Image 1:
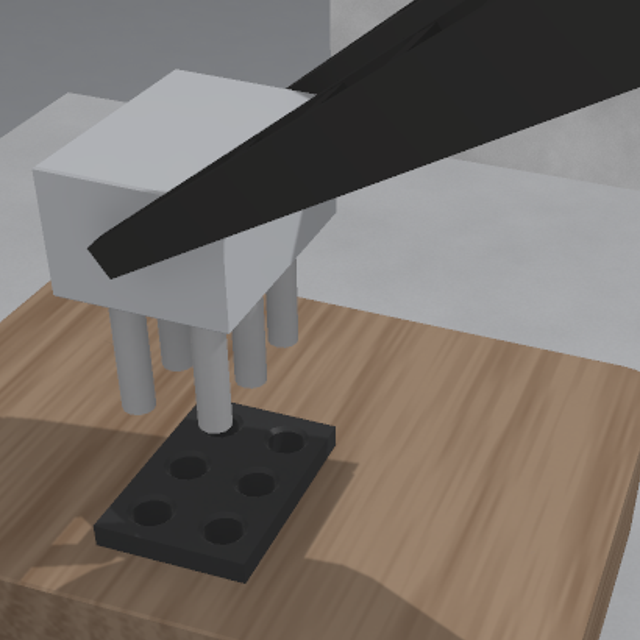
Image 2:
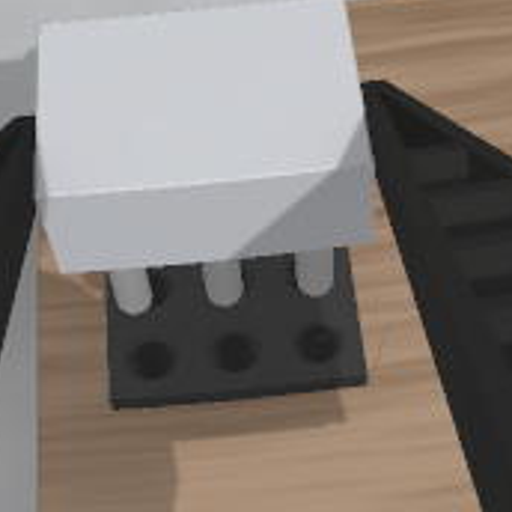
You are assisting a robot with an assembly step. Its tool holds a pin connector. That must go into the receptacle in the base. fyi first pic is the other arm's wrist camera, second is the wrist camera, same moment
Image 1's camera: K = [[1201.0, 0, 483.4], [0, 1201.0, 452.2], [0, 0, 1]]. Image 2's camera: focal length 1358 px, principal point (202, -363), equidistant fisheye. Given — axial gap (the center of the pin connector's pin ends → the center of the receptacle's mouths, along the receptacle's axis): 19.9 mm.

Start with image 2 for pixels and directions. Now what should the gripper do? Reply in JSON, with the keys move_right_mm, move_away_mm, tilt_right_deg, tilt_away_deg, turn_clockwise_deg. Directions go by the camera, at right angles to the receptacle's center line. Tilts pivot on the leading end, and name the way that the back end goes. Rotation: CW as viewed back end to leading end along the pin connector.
{"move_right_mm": 0.0, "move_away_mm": 0.1, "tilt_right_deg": 0, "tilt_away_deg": 0, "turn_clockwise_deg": 0}
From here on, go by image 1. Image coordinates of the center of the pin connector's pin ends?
(214, 371)
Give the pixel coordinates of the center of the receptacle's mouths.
(221, 473)
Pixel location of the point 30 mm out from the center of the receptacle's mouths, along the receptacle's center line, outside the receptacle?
(209, 313)
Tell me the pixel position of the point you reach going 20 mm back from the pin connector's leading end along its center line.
(205, 253)
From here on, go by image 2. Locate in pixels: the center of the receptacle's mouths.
(231, 315)
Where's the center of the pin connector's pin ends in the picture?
(221, 252)
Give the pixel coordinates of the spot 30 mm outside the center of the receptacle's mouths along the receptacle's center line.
(215, 215)
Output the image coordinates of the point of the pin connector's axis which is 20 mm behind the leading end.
(209, 176)
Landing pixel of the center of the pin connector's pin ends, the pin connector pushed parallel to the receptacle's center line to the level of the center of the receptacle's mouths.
(231, 315)
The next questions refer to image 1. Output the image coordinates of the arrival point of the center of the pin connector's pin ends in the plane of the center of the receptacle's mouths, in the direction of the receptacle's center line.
(222, 473)
